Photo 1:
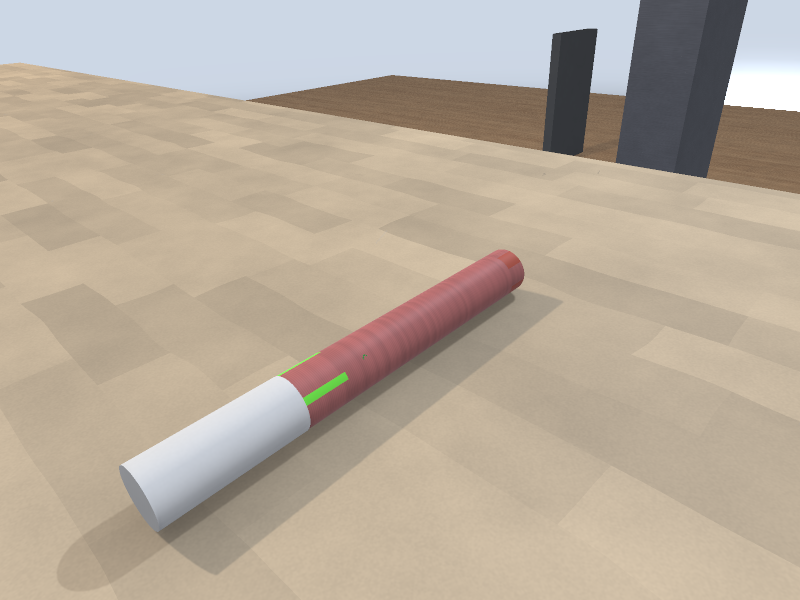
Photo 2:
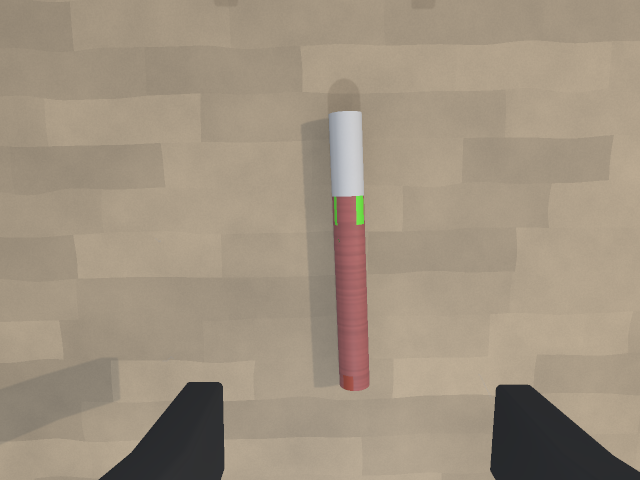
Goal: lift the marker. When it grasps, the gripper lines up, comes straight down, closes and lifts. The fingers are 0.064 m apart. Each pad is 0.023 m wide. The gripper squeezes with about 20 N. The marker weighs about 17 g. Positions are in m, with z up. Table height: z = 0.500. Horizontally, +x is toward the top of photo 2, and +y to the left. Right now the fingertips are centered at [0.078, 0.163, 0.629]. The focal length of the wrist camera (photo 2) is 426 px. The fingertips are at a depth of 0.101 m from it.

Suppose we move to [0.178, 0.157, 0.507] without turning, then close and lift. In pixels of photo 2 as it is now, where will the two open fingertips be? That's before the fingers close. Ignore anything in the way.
[284, 94] and [415, 95]

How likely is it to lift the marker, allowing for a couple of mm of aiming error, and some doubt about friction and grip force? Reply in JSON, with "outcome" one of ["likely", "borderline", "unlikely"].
{"outcome": "borderline"}

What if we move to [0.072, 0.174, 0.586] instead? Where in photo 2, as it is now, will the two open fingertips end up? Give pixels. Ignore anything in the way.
[219, 369] and [408, 370]

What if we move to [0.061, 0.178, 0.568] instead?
[221, 378] and [388, 380]

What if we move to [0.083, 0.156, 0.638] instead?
[248, 428] and [544, 430]

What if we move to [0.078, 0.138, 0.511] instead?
[322, 295] and [447, 296]
